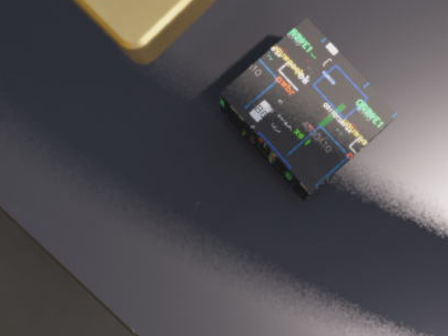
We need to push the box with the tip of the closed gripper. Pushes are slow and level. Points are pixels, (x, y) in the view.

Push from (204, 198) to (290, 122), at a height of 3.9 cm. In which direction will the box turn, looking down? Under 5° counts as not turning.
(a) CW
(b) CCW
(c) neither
c
